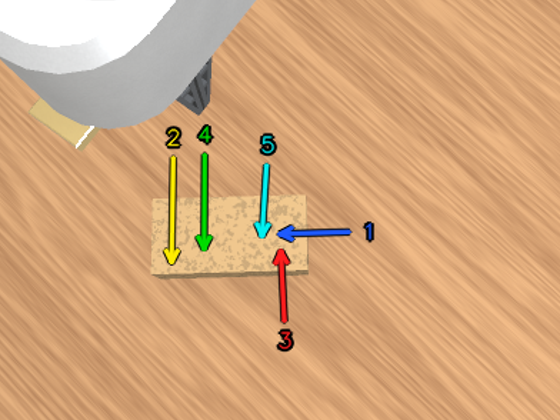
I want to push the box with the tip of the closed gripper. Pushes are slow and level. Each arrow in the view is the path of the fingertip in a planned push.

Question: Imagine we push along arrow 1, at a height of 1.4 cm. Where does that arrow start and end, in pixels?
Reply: From (348, 231) to (280, 233)

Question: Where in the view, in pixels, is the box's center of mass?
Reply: (232, 237)

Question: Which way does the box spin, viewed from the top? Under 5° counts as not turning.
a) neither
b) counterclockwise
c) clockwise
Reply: a
